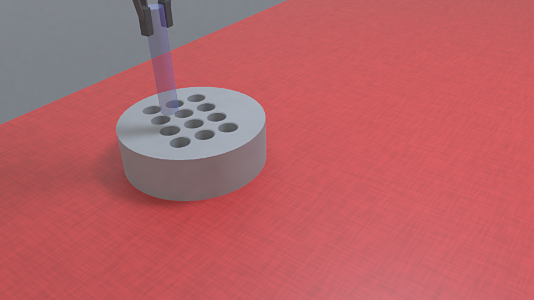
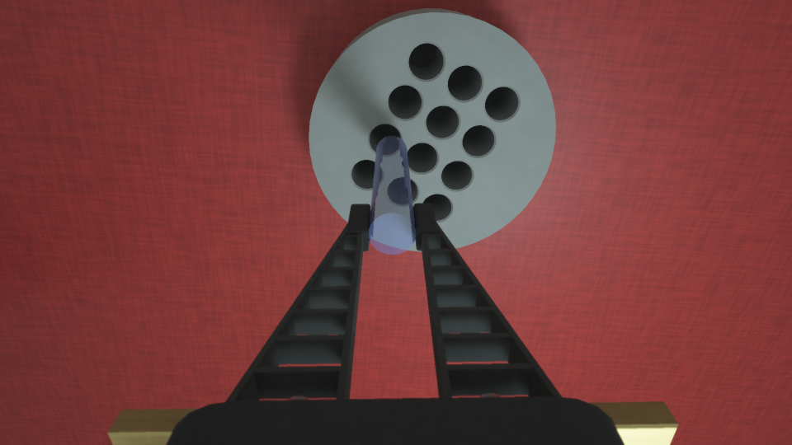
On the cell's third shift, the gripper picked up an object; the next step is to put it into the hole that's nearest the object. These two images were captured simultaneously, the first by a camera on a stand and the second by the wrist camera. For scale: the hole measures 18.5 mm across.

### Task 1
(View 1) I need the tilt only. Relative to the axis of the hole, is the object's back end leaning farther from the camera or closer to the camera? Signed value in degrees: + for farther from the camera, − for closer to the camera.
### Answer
1
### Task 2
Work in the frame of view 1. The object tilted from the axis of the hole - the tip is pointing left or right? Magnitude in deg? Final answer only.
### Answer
1° right
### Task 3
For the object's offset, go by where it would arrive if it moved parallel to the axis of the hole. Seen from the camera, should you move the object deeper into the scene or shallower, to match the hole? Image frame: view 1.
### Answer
Shallower
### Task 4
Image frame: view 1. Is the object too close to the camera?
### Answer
No.
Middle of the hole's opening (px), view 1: (169, 130)
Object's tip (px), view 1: (169, 111)
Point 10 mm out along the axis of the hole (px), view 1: (168, 120)
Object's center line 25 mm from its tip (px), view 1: (165, 86)
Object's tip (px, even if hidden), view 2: (391, 150)
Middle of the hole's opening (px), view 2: (385, 140)
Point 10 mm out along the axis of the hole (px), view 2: (385, 145)
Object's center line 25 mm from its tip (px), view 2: (391, 166)
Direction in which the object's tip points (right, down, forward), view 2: [-0.01, -0.45, 0.89]
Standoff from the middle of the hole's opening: 17.8 mm
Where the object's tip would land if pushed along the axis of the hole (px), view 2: (391, 140)
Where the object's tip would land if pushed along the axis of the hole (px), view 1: (172, 128)
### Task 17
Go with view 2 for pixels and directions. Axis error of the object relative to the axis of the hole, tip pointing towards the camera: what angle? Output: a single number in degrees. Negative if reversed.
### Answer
-1
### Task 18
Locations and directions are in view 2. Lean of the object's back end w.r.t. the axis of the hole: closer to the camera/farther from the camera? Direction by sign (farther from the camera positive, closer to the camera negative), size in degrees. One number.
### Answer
-1
